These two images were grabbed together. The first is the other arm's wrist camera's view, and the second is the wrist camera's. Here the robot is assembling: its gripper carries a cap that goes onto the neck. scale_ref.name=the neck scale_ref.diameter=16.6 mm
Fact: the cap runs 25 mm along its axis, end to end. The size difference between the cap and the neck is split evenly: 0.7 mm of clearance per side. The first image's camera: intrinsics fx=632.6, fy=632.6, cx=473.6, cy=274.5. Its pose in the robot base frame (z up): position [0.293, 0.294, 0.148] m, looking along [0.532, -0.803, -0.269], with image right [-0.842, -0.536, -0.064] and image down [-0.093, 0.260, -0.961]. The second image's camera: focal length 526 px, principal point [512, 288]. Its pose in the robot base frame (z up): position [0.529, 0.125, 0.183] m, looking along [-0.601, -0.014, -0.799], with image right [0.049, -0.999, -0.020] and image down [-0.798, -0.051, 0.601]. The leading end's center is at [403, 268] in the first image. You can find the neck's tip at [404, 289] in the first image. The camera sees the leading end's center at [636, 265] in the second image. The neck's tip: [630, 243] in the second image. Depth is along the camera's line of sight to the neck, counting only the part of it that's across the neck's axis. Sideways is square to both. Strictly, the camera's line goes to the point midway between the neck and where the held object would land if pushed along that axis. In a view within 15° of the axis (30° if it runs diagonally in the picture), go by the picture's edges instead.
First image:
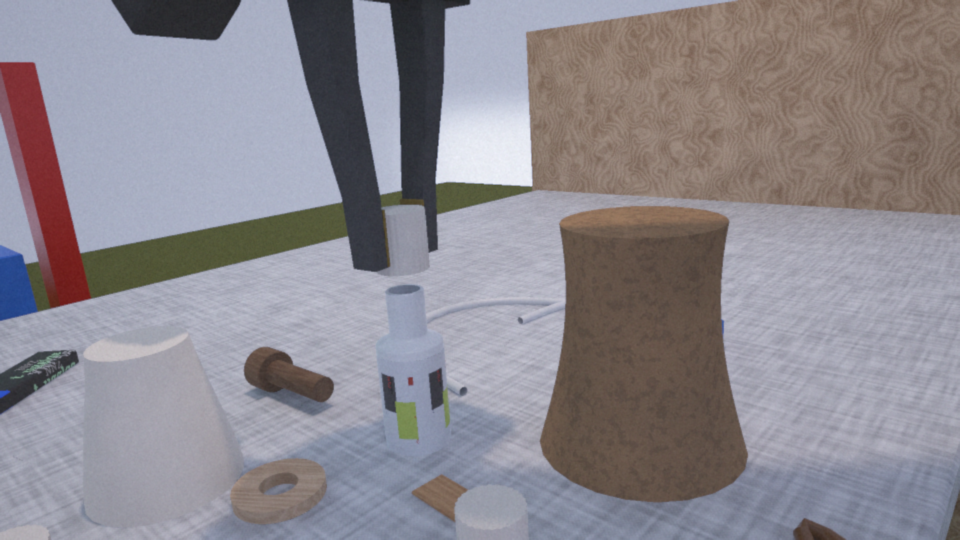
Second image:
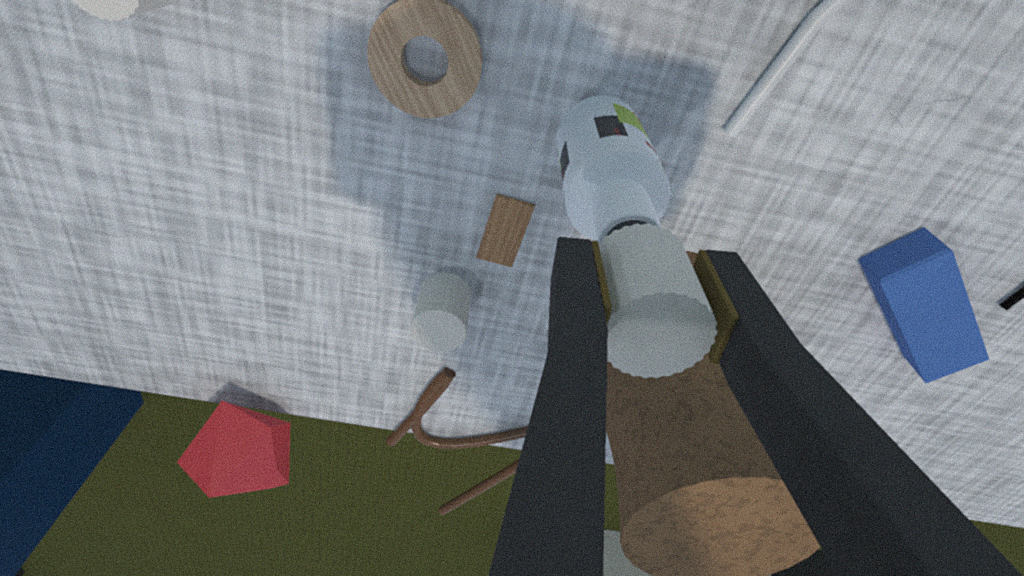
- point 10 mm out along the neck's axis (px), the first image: [402, 266]
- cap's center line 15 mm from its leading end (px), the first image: [399, 234]
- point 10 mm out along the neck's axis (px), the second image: [637, 266]
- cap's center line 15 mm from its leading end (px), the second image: [648, 305]
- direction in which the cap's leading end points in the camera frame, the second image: [0.02, -0.60, 0.80]
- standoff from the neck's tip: 0.0091 m
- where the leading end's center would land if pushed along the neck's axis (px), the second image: [630, 244]
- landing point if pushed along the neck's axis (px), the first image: [405, 289]
